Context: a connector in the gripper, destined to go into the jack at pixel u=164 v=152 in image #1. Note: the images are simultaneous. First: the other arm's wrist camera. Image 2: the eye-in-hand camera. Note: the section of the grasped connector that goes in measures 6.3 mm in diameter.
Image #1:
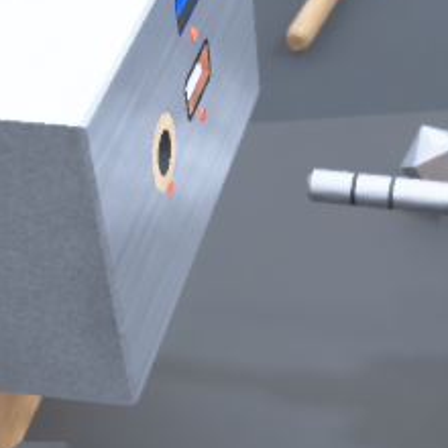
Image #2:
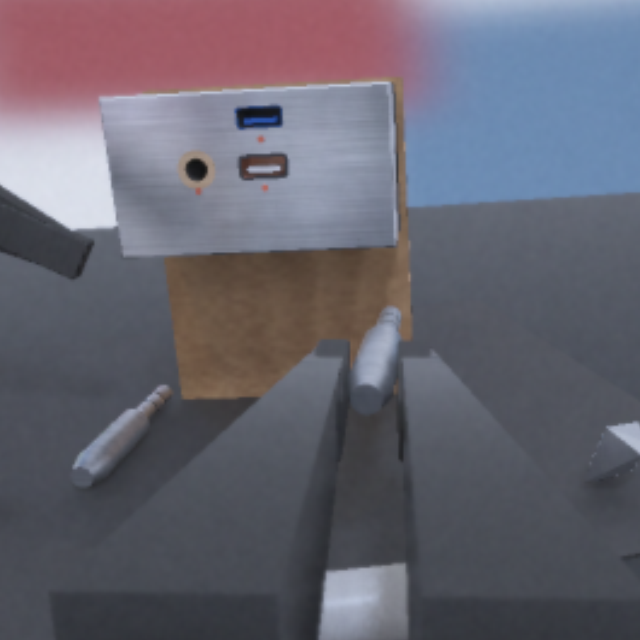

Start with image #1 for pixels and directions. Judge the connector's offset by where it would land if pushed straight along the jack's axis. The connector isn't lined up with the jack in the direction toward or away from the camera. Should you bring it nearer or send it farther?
Nearer
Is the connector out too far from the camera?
Yes
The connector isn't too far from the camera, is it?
Yes, it is.
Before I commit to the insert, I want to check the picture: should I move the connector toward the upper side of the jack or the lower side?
Move it toward the upper side in the picture.
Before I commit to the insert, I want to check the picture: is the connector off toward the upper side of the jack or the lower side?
It's off toward the lower side in the picture.
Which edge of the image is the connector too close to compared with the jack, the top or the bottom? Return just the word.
bottom
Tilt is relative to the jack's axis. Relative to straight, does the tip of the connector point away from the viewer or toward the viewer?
away
